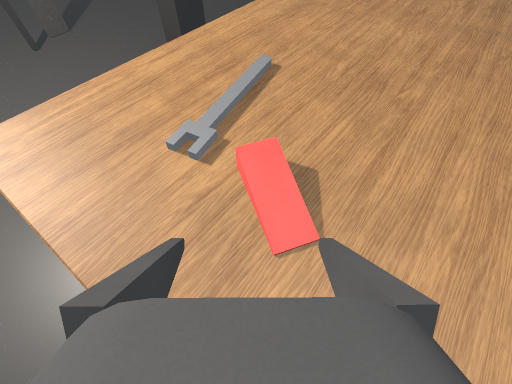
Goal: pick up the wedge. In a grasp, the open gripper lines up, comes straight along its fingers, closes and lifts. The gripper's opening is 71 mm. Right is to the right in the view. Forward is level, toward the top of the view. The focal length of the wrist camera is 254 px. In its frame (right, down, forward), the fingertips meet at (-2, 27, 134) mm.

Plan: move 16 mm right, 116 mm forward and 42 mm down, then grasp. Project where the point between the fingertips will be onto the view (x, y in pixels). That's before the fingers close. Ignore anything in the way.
(269, 144)

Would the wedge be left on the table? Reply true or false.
true

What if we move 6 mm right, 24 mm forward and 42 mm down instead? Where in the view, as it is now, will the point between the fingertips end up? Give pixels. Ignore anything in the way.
(260, 235)
